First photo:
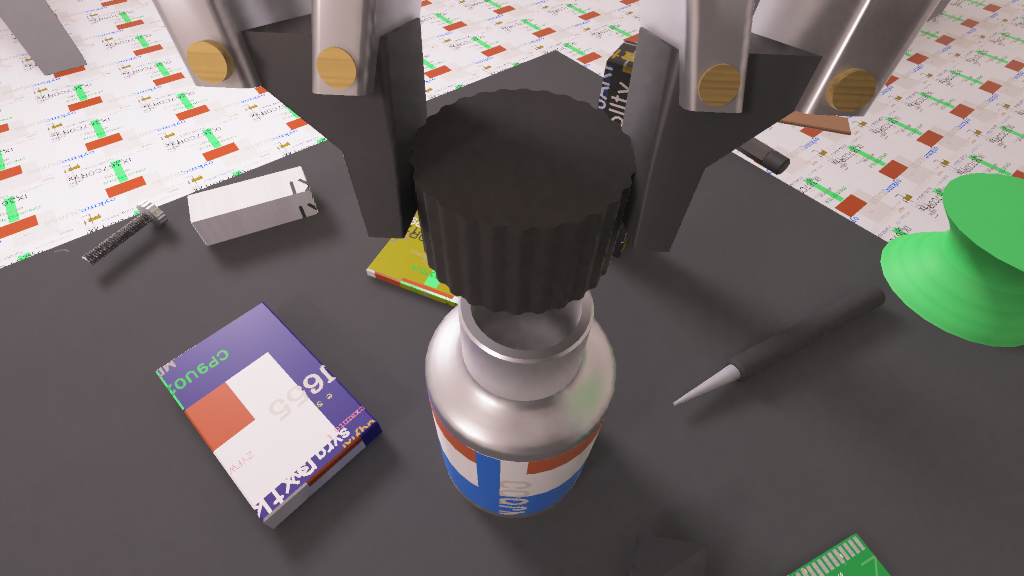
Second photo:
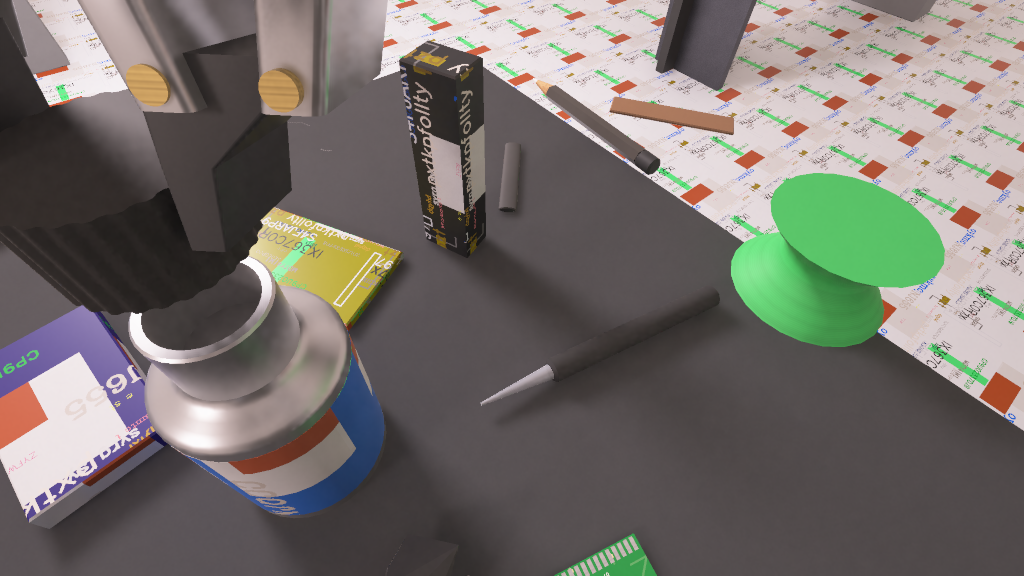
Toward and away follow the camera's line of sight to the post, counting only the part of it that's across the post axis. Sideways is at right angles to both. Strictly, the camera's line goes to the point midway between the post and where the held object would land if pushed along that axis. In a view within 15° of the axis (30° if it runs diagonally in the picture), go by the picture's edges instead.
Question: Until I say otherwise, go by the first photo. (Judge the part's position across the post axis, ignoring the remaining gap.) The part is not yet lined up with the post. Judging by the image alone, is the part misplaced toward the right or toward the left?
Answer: Toward the left

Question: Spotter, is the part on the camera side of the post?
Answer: No

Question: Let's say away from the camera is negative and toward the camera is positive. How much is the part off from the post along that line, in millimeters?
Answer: -4.0 mm
